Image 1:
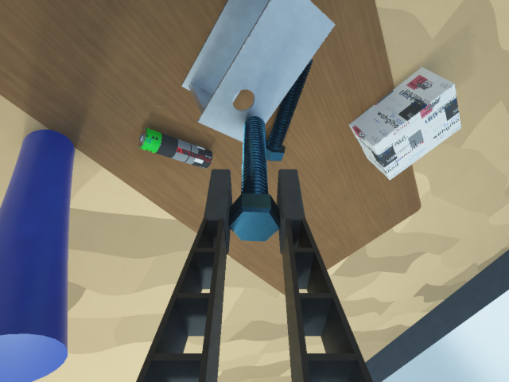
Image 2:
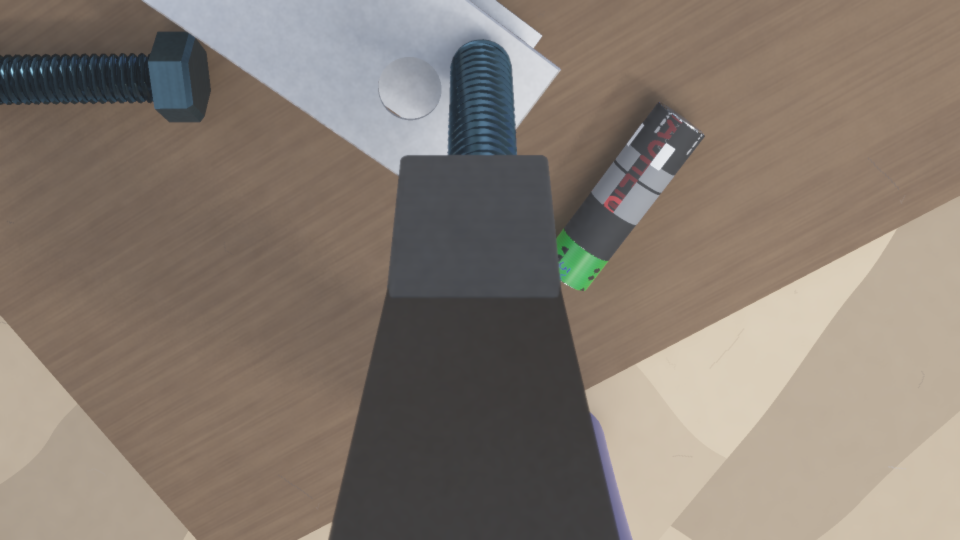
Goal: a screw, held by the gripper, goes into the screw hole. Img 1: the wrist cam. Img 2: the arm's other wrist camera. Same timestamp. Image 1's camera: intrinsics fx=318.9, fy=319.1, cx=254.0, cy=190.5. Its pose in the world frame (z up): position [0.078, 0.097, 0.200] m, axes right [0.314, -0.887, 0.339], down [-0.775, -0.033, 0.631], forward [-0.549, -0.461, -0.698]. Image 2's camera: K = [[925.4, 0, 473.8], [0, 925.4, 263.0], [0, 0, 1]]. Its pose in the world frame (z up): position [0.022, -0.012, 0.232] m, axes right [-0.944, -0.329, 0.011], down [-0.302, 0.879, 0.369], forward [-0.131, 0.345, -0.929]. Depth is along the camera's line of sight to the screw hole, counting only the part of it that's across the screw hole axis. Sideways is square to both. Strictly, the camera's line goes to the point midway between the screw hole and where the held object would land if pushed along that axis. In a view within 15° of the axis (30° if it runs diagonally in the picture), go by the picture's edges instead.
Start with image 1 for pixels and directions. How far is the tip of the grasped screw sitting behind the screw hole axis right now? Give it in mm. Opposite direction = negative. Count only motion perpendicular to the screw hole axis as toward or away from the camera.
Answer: 14.6

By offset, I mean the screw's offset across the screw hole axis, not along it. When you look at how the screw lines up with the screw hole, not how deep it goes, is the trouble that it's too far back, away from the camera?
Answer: Yes

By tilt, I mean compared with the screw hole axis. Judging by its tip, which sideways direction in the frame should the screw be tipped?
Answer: Left

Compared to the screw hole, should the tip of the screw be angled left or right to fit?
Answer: Left.

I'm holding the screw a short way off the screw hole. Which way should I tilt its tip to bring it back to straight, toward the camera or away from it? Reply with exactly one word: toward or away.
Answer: toward

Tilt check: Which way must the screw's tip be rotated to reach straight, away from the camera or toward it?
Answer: The tip must be rotated 11° toward the camera.
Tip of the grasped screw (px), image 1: (254, 124)
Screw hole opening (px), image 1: (243, 100)
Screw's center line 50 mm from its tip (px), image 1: (254, 182)
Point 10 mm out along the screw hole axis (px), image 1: (250, 109)
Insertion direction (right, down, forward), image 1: [-0.34, -0.63, 0.70]
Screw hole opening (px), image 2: (409, 89)
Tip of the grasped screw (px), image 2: (481, 65)
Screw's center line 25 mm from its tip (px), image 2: (482, 138)
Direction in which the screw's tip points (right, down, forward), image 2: [0.00, -0.66, 0.75]
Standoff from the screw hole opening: 3.0 mm
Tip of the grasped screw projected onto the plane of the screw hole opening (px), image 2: (481, 62)
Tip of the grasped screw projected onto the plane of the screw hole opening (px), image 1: (252, 122)
